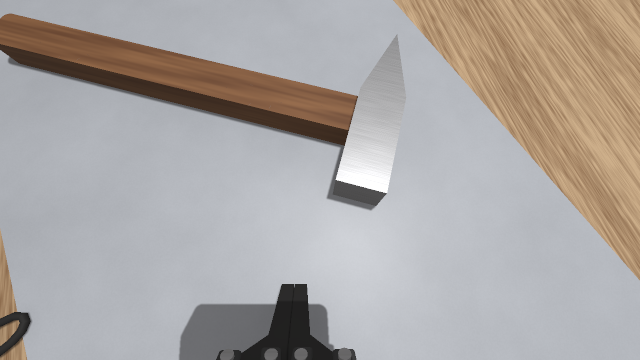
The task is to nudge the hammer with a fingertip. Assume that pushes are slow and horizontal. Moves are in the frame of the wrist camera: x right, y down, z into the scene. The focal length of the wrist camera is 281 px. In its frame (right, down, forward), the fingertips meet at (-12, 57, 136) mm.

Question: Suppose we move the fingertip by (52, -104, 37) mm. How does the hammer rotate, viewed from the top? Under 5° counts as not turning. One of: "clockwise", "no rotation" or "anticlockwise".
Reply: anticlockwise

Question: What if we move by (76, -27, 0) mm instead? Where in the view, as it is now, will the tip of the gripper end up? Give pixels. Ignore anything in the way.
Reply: (452, 241)

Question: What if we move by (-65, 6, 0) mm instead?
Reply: (159, 308)

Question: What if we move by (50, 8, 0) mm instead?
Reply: (398, 312)
